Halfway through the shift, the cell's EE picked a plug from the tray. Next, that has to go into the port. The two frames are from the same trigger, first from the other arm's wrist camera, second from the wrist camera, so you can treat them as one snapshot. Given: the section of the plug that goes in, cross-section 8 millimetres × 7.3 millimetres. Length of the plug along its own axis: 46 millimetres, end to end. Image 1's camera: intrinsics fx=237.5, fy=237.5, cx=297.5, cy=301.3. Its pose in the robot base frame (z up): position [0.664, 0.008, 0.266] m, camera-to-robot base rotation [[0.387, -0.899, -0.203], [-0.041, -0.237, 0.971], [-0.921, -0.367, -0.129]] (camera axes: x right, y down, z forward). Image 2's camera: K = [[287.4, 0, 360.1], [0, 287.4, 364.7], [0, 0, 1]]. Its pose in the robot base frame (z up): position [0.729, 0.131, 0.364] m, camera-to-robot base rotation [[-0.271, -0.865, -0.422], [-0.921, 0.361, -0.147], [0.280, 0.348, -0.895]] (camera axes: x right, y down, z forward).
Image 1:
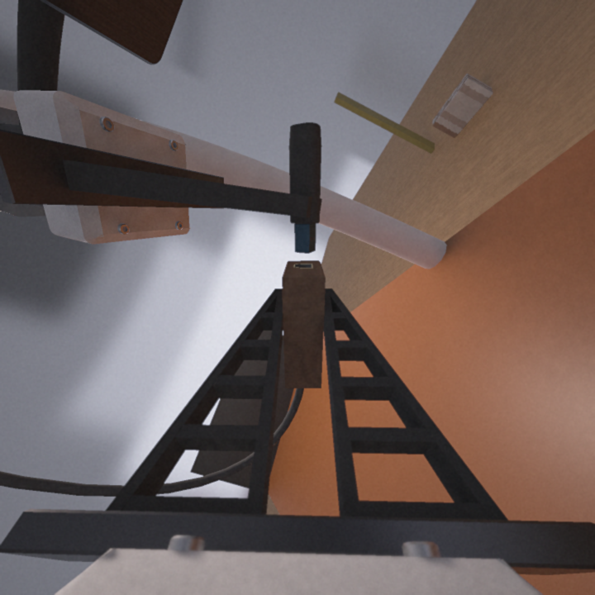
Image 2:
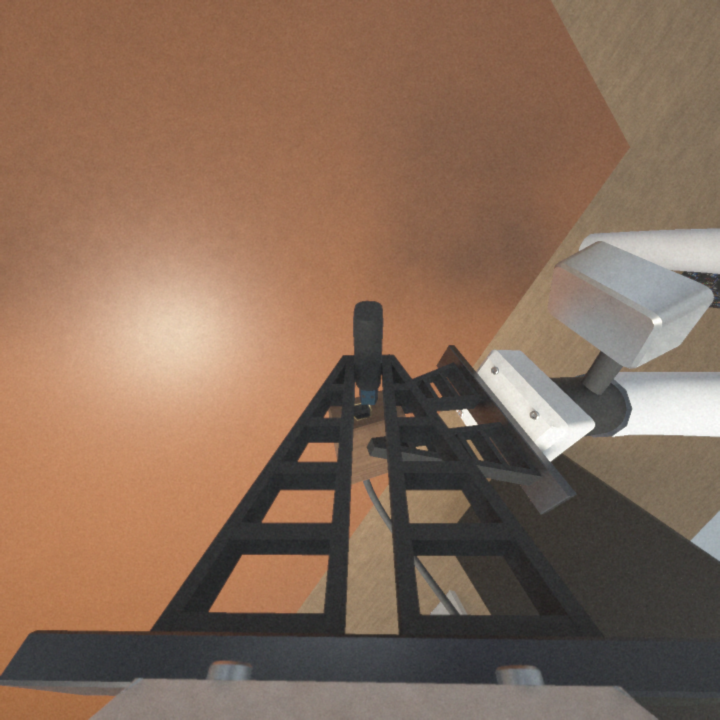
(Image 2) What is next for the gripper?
Roll the plug 22.8° counterclockwise, as seen from its back end. Move the plug 0.34 cm left and 0.18 cm closer to the camera. Then slide it straight in.

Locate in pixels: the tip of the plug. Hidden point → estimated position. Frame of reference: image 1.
(304, 251)

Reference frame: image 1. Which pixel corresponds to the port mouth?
(303, 265)

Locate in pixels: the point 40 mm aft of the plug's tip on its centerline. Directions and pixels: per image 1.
(305, 145)

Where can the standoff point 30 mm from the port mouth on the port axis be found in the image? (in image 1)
(303, 195)

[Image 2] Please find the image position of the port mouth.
(361, 411)

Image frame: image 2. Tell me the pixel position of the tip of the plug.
(368, 398)

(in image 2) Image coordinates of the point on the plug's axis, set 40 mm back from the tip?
(368, 325)

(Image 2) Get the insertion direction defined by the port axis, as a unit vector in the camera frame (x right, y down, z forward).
[0.02, 0.70, 0.72]

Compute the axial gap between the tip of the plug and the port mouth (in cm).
0.70 cm

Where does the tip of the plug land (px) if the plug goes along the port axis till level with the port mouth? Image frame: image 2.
(368, 407)

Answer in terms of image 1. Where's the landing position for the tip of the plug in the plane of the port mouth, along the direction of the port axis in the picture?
(304, 267)
